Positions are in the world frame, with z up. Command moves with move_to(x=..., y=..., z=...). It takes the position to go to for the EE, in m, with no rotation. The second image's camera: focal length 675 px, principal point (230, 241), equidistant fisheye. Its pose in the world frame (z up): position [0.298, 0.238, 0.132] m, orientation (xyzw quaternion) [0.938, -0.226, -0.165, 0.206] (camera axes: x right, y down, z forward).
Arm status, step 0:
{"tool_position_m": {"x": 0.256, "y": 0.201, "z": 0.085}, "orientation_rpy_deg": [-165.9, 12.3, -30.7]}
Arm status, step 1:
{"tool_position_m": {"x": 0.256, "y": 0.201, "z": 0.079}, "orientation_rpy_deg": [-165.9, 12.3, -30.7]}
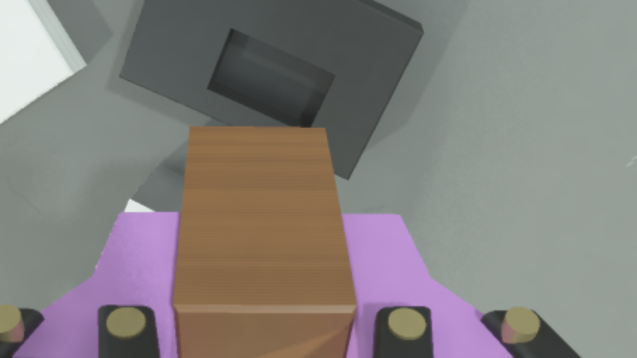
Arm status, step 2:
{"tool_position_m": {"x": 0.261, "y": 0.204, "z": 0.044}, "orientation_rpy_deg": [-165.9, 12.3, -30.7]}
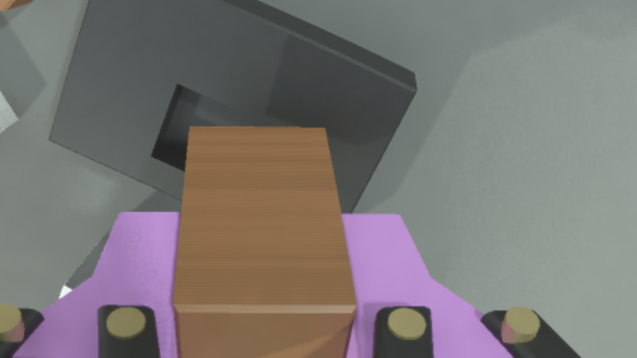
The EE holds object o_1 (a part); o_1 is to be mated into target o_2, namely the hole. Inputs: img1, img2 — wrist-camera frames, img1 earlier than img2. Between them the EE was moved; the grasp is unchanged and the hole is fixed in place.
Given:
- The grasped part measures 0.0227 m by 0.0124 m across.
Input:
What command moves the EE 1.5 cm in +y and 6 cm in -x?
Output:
move_to(x=0.201, y=0.219, z=0.044)
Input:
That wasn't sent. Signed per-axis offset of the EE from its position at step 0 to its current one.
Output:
{"x": 0.005, "y": 0.003, "z": -0.041}
